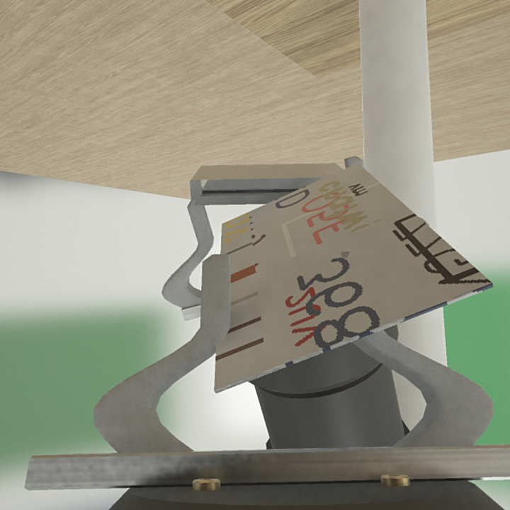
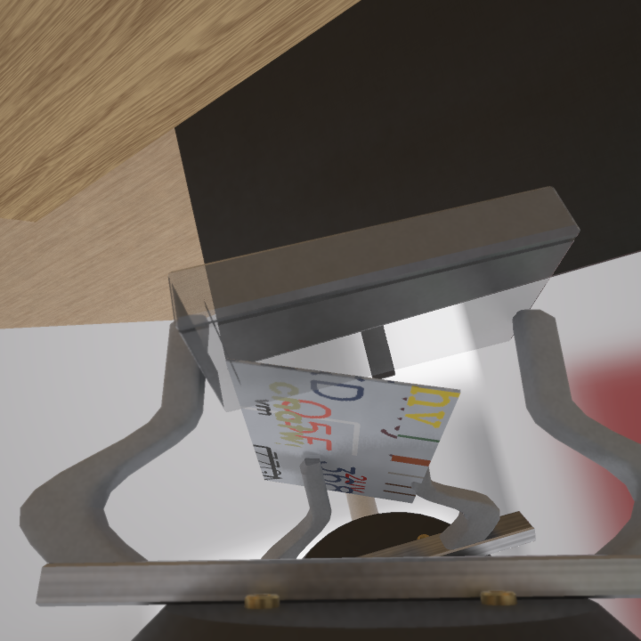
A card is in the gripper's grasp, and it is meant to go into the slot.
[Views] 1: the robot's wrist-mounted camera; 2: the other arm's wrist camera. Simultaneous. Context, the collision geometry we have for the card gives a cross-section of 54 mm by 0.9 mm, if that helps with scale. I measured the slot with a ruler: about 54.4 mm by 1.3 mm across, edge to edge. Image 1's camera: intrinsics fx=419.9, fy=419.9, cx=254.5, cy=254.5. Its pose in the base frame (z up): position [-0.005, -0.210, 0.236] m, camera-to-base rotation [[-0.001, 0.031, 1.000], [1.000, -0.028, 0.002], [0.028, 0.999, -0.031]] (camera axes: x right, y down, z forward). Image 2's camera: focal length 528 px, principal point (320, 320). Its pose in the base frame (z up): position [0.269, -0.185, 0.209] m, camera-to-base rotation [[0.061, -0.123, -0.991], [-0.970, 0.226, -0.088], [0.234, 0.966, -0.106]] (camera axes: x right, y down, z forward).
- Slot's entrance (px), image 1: (272, 191)
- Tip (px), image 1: (288, 195)
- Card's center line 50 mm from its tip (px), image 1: (312, 255)
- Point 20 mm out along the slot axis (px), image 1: (275, 203)
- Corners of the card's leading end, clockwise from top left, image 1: (225, 222), (354, 164), (354, 166), (226, 224)
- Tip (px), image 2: (340, 374)
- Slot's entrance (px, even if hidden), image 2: (365, 355)
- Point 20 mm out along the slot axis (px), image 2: (362, 388)
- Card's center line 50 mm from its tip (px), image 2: (338, 454)
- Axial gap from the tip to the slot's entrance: 8 mm
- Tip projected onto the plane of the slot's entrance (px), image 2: (340, 360)
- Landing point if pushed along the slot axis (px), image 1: (286, 190)

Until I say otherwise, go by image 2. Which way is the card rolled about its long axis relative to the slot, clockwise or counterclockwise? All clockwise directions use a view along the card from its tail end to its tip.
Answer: Counterclockwise

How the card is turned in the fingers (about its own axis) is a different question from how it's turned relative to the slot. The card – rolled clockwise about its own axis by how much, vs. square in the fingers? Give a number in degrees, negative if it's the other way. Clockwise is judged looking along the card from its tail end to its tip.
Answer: -23

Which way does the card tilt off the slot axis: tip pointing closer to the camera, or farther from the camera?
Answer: Farther

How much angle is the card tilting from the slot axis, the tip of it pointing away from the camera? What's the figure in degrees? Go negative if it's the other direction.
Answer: 6

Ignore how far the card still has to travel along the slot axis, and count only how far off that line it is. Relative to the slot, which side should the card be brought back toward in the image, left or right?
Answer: Right

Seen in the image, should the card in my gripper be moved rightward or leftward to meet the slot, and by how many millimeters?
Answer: Rightward, 5 mm

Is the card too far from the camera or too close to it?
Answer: Too close to the camera, by 2 mm.

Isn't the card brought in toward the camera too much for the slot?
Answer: Yes

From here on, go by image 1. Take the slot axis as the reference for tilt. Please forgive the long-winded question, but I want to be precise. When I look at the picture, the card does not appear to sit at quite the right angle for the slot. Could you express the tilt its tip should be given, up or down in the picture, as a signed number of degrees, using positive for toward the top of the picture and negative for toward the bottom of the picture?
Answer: -6°

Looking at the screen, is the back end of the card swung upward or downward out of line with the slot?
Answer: downward

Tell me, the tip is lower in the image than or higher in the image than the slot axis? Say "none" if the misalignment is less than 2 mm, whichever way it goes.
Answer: none
